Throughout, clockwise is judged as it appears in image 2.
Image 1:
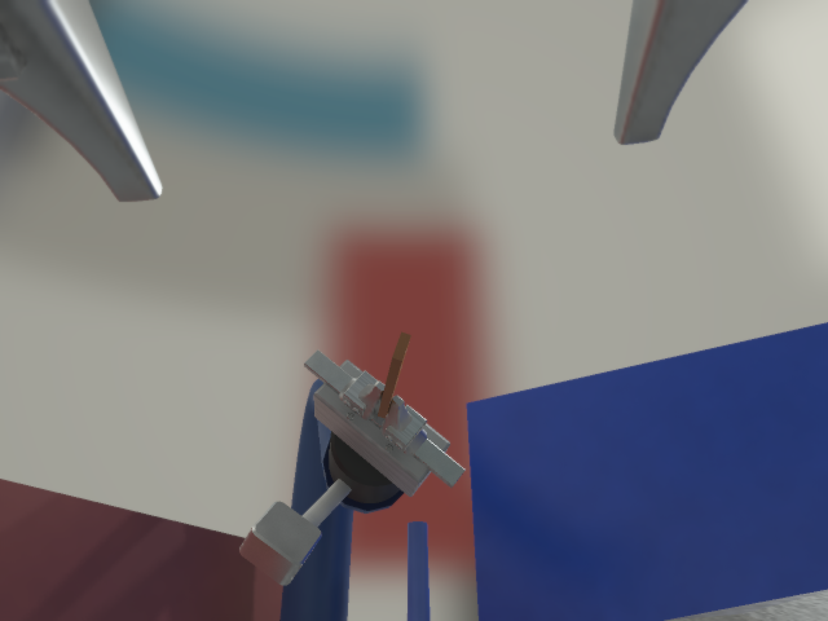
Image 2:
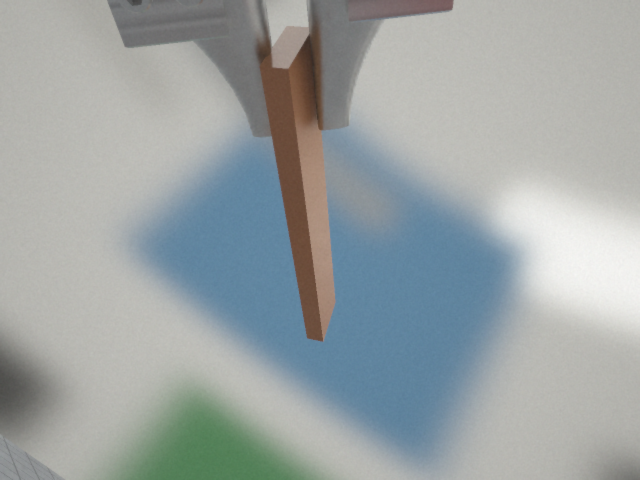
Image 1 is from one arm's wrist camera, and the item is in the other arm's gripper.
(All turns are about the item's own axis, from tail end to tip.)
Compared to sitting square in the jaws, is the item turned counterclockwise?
No
